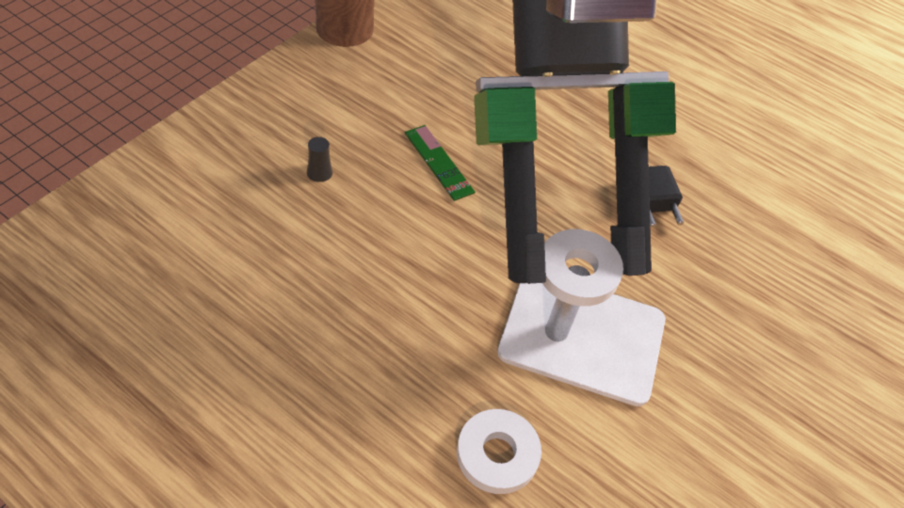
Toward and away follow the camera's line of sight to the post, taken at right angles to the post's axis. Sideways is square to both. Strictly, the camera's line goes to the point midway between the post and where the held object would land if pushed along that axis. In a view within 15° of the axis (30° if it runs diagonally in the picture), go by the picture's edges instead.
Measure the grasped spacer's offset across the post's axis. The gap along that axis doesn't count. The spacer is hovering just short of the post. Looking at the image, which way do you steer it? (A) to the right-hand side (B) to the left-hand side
A

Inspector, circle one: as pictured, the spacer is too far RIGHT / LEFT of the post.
Left

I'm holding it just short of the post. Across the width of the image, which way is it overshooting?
To the left.

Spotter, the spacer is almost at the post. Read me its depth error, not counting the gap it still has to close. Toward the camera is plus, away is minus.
-1.3 mm

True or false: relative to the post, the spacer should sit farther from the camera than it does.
False
